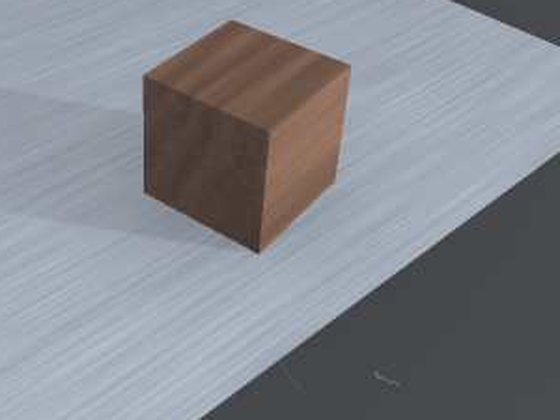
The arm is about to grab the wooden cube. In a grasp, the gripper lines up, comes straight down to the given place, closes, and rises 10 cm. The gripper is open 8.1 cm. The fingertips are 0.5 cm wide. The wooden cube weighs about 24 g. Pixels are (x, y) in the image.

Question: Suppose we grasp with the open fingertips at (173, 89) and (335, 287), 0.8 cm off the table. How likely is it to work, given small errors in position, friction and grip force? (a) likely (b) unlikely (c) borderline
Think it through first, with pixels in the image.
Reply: Way in: clear.
The fingers overlap it by 2.6 cm from their tips.
Width at the pads: 3.9 cm
Once gripped, the pads press on it about 25° from head-on.
Weight: about 24 g
Center of mass: (244, 130), 0.2 cm horizontally from the middle of where it's gripped
The pads can hold that.
Answer: a
